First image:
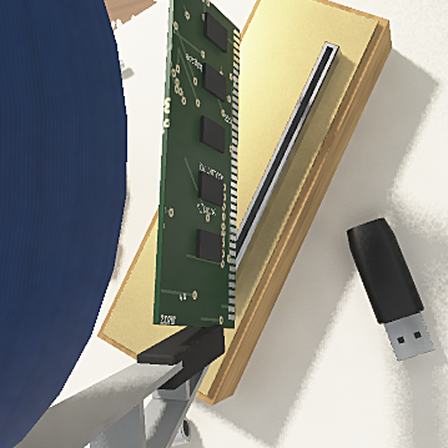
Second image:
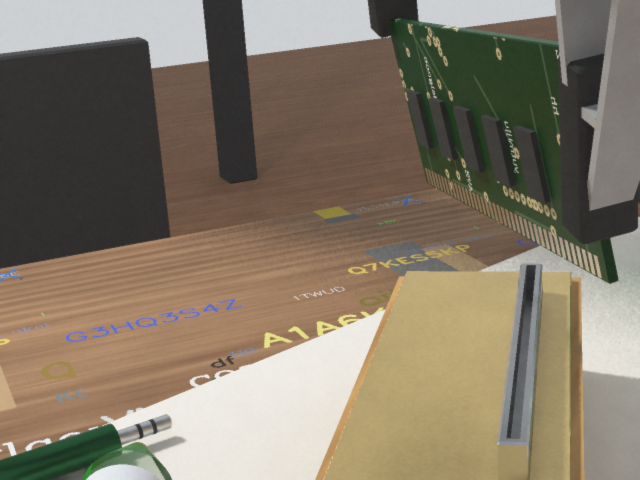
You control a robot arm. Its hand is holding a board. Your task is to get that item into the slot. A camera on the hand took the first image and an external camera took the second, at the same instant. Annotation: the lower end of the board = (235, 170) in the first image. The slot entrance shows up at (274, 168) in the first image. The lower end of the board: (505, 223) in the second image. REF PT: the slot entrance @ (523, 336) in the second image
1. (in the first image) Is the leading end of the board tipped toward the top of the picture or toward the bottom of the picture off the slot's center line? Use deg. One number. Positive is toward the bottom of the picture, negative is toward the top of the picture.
+3
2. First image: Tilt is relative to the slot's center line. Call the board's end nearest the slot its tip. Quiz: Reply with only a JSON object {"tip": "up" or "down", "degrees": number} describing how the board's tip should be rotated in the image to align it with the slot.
{"tip": "up", "degrees": 3}
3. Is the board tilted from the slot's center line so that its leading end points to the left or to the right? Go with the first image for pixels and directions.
right
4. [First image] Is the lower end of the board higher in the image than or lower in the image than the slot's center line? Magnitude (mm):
4.9 mm lower
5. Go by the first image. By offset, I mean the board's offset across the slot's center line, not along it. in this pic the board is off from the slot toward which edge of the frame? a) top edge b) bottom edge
b
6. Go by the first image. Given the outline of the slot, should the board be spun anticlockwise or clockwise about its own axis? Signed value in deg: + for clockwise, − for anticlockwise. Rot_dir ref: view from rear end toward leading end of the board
+26
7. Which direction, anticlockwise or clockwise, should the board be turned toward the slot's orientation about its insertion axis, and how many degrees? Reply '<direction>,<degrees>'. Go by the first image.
clockwise,26
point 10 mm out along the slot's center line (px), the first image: (266, 162)
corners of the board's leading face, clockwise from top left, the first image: (235, 37), (240, 36), (235, 321), (229, 320)
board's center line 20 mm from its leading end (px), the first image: (199, 151)
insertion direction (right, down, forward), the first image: [0.30, 0.21, 0.93]
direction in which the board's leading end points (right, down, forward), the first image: [0.46, 0.25, 0.85]
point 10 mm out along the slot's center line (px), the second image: (523, 288)
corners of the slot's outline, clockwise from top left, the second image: (526, 267), (535, 267), (520, 434), (506, 434)
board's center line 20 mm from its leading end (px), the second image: (481, 118)
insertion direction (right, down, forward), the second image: [0.07, 0.95, 0.30]
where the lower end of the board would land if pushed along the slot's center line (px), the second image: (507, 350)
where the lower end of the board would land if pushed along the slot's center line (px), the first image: (256, 185)
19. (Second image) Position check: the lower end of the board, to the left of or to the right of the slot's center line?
left
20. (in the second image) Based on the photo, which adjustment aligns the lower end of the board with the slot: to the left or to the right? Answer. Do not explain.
right
